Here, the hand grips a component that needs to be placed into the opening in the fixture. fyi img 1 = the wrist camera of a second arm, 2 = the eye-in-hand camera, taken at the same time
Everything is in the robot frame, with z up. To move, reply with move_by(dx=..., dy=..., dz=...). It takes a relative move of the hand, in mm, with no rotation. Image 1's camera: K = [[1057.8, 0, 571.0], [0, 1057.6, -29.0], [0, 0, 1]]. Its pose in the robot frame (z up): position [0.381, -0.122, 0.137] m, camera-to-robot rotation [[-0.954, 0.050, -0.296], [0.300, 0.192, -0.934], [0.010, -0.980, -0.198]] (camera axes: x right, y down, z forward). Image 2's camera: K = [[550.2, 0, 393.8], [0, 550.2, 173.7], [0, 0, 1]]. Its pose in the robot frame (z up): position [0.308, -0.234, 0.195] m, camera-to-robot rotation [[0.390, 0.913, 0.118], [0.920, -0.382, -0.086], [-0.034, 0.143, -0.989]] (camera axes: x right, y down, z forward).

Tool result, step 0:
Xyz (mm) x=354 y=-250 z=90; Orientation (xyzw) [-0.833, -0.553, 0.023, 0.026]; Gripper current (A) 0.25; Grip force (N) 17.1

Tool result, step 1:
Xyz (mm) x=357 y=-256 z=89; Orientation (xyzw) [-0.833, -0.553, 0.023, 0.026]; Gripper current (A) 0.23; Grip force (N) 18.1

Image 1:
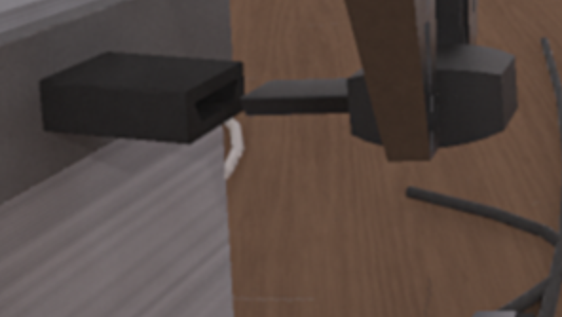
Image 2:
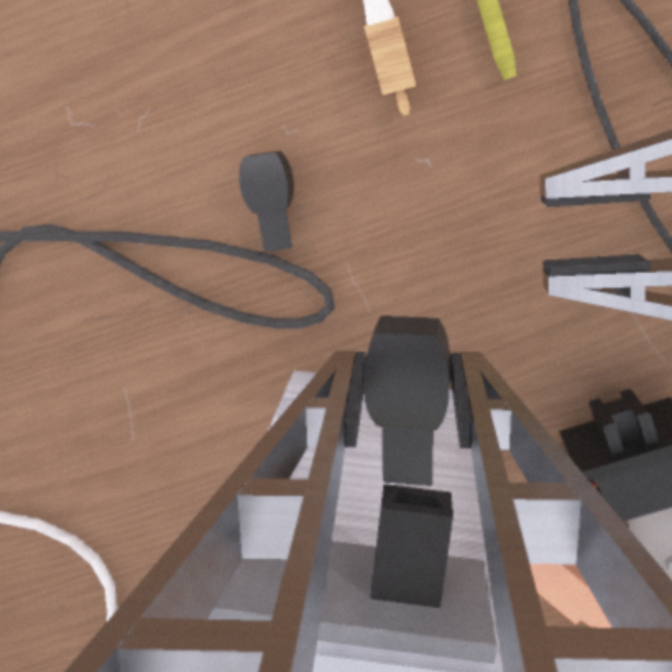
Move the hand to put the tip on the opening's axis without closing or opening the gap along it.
move_by(dx=1, dy=2, dz=0)

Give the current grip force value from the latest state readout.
18.1 N
